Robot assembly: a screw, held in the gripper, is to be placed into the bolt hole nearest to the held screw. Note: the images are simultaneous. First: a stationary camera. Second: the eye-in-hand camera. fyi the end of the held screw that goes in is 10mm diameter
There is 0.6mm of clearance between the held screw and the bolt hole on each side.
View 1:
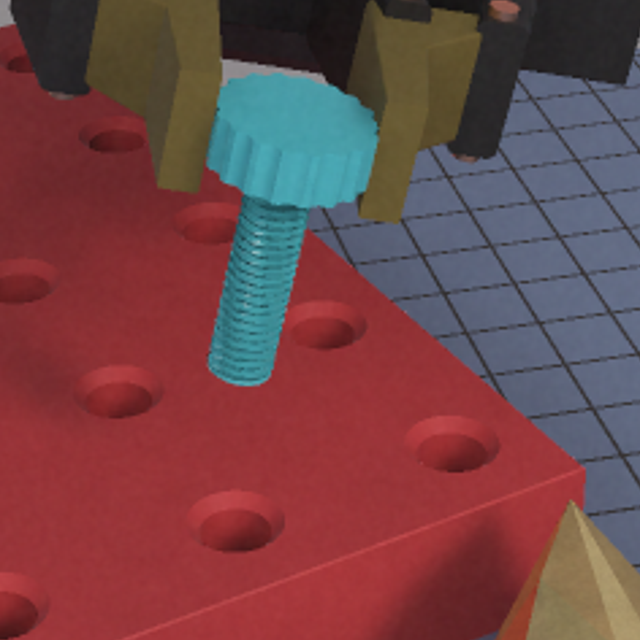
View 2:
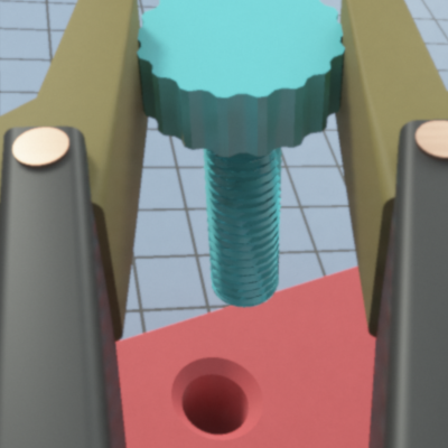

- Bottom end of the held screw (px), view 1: [238, 368]
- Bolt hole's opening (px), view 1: [235, 521]
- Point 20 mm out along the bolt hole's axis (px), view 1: [233, 413]
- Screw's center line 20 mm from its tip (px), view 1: [264, 254]
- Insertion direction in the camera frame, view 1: [0.03, 0.89, 0.45]
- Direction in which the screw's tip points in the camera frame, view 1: [-0.18, 0.88, 0.43]
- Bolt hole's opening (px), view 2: [217, 396]
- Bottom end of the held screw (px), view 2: [244, 281]
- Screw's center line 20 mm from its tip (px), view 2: [243, 181]
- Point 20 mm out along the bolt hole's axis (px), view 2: [240, 320]
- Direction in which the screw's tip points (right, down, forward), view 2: [0.02, 0.78, 0.63]
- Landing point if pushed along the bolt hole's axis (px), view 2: [211, 394]
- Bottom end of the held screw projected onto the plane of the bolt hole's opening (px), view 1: [241, 522]
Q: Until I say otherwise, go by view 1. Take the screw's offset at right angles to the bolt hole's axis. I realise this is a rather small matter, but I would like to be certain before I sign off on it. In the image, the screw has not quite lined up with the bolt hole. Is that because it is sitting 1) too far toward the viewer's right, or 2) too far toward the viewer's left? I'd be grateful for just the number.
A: 1
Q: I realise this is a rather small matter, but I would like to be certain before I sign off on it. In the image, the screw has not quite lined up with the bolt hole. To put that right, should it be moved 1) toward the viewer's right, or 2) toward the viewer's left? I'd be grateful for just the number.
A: 2
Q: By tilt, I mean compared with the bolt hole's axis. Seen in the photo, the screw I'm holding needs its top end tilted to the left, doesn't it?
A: Yes
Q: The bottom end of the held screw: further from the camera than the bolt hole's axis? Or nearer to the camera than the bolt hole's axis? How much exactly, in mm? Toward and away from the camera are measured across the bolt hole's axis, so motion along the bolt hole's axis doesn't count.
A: Nearer, 0.3 mm
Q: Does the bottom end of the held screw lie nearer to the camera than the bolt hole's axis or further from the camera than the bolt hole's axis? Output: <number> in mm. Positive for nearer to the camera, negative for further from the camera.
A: 0.3
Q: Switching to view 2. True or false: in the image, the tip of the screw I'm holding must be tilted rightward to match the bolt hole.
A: False
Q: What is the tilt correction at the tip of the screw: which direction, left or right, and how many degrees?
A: Left, 11°
